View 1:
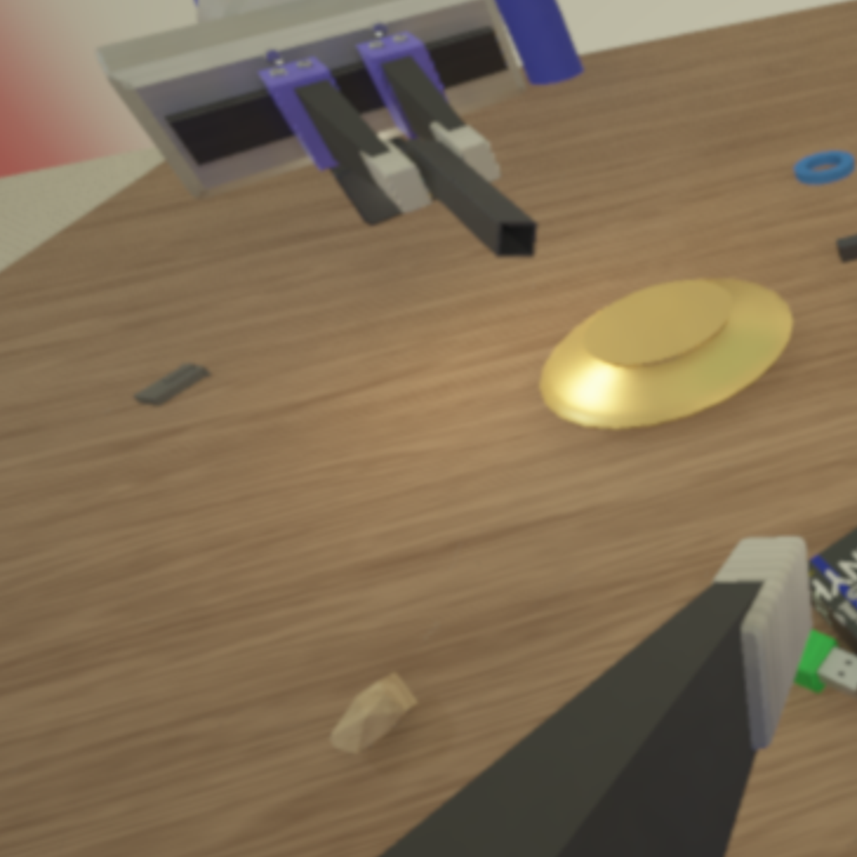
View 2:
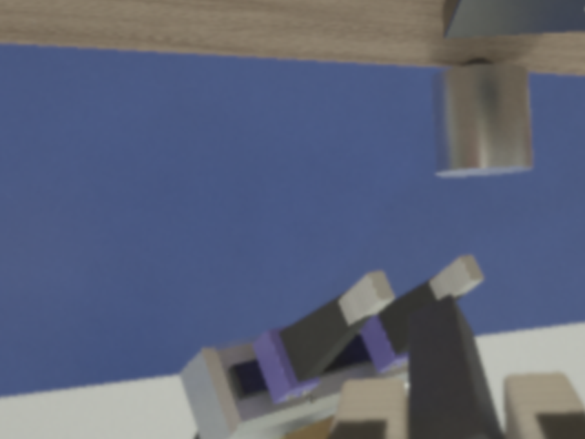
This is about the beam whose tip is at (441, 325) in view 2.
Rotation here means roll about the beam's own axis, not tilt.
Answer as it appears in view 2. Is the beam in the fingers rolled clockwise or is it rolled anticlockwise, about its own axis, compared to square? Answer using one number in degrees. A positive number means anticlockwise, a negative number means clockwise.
25.7

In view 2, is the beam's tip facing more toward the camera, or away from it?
away
